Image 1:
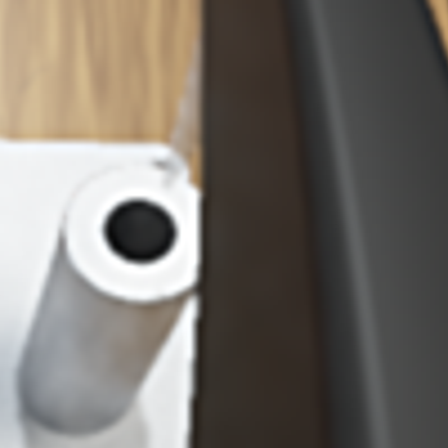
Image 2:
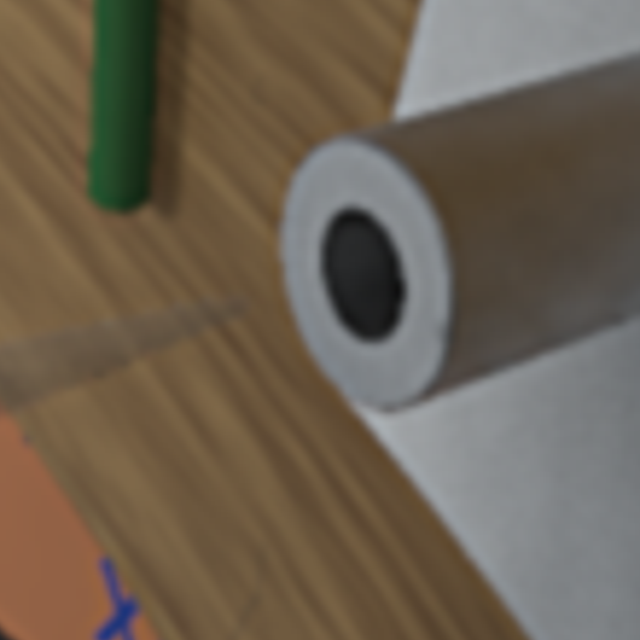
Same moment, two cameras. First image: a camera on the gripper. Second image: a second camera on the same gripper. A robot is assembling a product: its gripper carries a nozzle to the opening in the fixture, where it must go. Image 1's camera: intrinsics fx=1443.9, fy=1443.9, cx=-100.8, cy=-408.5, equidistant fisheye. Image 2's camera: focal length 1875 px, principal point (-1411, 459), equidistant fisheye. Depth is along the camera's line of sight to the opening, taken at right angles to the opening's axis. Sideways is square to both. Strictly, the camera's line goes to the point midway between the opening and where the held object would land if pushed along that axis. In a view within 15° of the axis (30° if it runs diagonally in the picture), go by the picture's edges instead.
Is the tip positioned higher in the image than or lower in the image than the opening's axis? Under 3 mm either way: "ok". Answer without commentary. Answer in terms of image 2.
ok

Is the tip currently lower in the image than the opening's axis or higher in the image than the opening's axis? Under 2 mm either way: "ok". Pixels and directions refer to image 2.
ok

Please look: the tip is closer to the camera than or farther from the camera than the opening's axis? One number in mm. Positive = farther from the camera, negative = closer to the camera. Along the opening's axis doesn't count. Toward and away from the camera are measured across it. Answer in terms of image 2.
-1

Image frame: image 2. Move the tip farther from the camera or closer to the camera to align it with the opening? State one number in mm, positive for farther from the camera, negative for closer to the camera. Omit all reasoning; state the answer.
1
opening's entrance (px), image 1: (140, 231)
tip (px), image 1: (167, 185)
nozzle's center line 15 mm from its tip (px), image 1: (191, 127)
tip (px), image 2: (244, 303)
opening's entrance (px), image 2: (362, 275)
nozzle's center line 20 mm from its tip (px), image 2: (38, 367)
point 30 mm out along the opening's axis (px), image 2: (73, 366)
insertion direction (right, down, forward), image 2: [0.95, -0.23, -0.19]
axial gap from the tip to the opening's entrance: 14 mm
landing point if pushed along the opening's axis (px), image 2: (366, 264)
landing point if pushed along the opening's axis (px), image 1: (148, 231)
